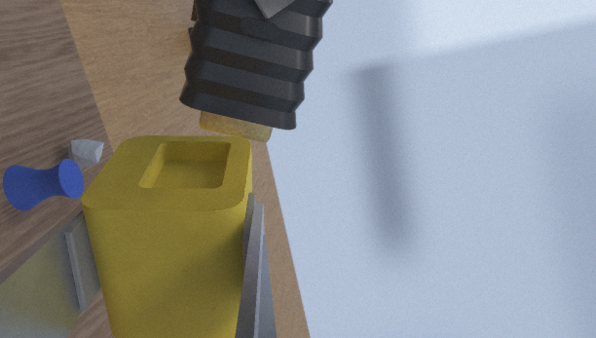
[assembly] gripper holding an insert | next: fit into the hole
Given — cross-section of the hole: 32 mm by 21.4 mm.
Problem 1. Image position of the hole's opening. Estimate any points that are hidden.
(188, 162)
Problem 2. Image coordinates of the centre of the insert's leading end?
(234, 116)
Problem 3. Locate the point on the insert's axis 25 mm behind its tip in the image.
(255, 22)
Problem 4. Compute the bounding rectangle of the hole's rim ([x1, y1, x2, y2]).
[138, 141, 230, 187]
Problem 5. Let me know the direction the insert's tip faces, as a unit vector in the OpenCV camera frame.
[-0.26, 0.81, 0.52]
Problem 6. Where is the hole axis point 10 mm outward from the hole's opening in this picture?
(185, 129)
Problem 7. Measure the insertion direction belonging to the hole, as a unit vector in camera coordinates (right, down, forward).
[-0.01, 0.85, 0.53]
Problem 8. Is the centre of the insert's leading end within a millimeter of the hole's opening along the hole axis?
no
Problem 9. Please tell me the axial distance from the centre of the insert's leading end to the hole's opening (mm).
14.0 mm
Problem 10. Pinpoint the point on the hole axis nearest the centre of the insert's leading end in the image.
(184, 115)
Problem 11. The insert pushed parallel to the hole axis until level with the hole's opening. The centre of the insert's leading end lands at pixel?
(236, 163)
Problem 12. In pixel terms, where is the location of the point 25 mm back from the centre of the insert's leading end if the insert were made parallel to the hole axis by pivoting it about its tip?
(231, 18)
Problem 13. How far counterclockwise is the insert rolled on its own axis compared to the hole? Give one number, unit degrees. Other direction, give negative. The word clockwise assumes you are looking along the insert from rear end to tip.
3.4
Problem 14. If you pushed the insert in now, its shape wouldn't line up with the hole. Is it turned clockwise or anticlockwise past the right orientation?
It's turned anticlockwise past it.
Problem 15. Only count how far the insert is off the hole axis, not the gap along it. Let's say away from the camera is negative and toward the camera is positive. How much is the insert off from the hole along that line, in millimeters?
+2.4 mm
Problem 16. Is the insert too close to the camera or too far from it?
Too close
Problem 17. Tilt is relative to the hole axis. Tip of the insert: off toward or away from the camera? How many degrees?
Away, 2.8°
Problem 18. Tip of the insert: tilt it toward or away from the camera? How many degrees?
Toward, 2.8°
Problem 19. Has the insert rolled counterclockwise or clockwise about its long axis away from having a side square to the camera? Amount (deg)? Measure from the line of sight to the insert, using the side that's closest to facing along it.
counterclockwise, 3.2°
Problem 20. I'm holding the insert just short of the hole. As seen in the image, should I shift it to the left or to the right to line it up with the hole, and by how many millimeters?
To the left, 13.9 mm
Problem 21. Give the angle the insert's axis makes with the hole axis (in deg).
14.4°
